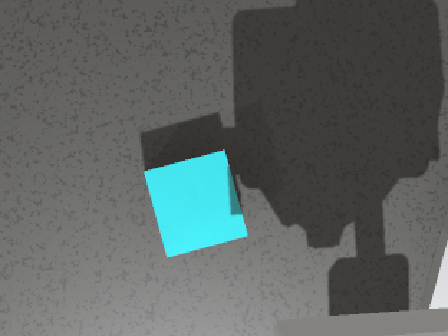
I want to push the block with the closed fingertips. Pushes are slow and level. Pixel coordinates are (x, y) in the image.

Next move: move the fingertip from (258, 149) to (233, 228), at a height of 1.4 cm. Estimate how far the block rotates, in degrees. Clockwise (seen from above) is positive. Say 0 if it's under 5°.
20
